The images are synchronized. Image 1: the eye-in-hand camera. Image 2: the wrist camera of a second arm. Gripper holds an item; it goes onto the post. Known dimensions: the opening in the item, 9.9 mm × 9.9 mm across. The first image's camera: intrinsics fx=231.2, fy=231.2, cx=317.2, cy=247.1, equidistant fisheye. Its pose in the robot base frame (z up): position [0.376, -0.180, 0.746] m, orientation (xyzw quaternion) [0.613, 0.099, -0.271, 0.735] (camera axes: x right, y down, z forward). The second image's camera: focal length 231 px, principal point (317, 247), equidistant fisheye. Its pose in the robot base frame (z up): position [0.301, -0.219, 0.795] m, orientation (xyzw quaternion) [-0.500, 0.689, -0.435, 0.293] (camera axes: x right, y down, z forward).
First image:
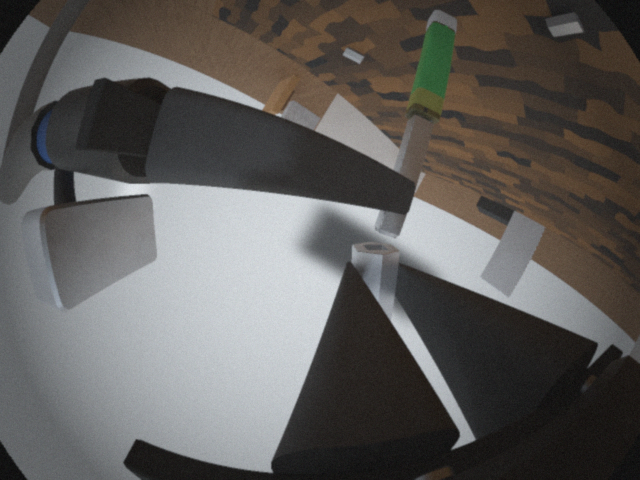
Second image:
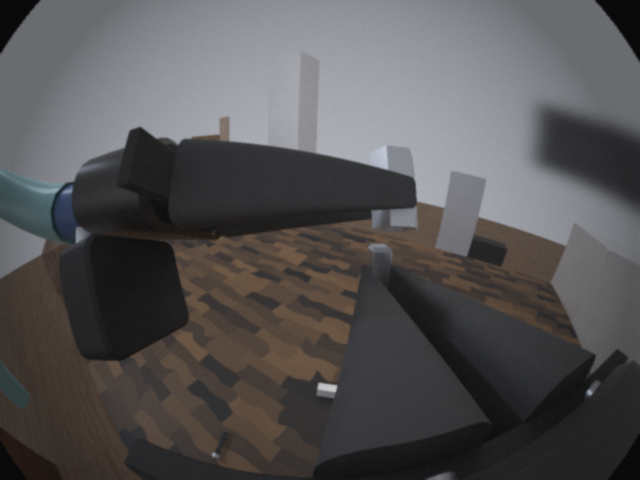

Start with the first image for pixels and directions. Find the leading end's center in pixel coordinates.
(375, 247)
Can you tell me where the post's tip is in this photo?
(385, 234)
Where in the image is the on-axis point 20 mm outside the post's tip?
(368, 276)
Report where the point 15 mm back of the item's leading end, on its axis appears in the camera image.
(373, 277)
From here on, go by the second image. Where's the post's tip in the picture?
(380, 245)
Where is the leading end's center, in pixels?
(395, 229)
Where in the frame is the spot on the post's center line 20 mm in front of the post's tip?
(382, 202)
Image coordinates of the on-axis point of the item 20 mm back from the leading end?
(394, 188)
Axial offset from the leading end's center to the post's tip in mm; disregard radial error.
7.6 mm
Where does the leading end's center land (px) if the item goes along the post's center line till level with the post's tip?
(394, 245)
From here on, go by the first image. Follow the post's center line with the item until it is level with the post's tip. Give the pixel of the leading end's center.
(381, 231)
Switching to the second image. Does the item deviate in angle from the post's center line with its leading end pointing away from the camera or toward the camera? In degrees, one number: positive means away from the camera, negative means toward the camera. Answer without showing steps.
-17
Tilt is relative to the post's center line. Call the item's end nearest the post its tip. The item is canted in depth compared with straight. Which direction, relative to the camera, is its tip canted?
Toward the camera
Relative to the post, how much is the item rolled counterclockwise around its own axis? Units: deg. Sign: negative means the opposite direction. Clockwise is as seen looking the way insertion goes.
-3
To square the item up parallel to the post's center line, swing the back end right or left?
right
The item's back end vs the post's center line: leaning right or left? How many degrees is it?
5° left
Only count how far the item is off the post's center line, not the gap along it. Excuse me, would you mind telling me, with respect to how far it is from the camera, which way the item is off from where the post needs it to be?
Too far from the camera
